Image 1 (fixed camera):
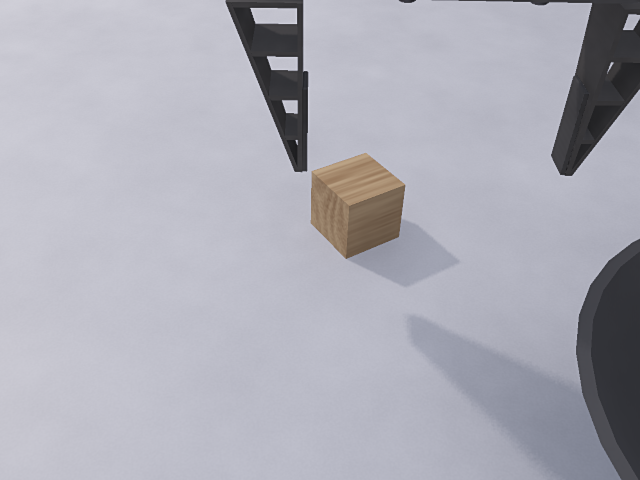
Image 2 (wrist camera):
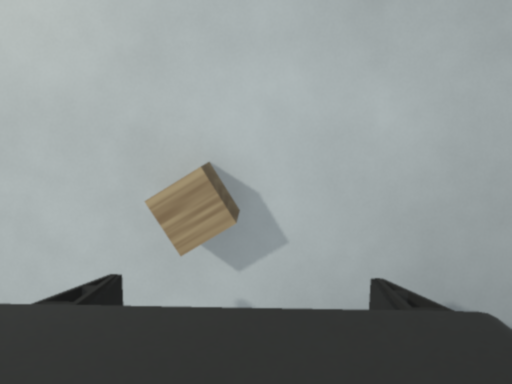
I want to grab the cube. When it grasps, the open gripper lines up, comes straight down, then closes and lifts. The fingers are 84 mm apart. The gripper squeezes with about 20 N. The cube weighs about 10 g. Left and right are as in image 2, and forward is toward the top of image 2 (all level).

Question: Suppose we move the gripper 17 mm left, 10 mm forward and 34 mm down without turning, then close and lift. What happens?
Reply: It slips out as the fingers close.
